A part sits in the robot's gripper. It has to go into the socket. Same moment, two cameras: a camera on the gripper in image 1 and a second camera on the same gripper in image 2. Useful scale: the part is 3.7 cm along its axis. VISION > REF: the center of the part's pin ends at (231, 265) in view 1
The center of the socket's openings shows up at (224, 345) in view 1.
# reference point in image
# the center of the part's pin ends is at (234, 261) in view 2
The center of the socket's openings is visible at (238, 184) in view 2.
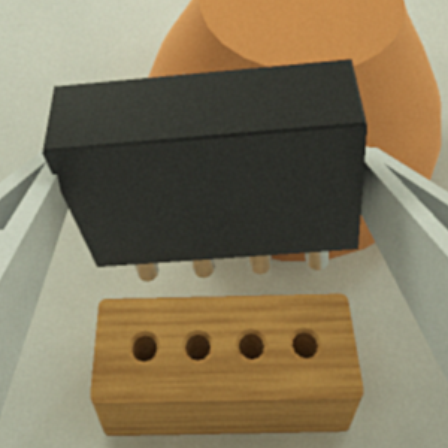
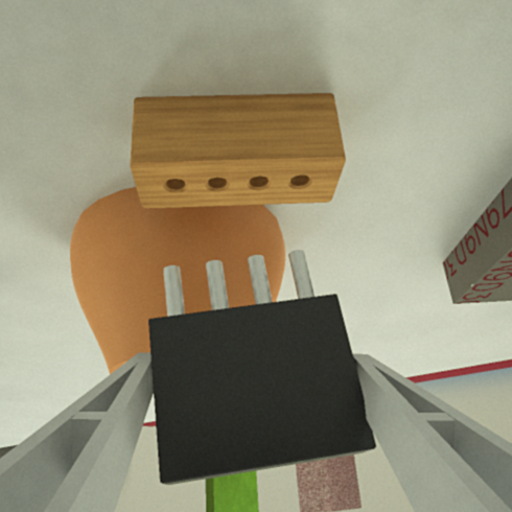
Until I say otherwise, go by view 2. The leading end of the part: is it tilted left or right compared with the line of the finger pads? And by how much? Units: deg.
left, 9 deg

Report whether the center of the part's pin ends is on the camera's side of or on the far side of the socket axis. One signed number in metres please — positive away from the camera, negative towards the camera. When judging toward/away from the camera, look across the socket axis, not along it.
0.006

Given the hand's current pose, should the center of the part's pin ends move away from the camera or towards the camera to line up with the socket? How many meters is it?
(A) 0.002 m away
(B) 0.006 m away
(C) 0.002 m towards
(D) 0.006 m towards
D

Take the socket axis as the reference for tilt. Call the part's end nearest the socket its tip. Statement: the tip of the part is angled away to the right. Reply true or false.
false

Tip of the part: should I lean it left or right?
Right.

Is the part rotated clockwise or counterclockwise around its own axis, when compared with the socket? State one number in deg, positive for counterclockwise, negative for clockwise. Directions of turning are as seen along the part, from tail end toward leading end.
0

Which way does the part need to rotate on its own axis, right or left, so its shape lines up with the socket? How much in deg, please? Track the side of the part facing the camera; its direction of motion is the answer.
0 deg

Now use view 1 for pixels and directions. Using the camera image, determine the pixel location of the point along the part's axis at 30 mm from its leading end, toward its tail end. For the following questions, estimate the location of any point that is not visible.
(207, 140)

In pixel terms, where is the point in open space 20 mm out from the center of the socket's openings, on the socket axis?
(224, 285)

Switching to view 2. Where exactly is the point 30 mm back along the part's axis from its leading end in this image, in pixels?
(261, 424)

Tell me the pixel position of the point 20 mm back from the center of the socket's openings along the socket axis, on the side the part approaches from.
(244, 279)

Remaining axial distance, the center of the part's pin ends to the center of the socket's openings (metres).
0.014 m

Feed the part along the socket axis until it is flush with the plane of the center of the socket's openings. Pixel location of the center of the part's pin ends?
(231, 200)

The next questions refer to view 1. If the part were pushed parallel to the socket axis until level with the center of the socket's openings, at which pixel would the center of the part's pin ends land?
(231, 306)

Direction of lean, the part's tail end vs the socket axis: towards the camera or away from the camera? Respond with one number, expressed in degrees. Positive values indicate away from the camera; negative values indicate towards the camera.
0

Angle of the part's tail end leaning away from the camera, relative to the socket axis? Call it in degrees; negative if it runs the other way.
0
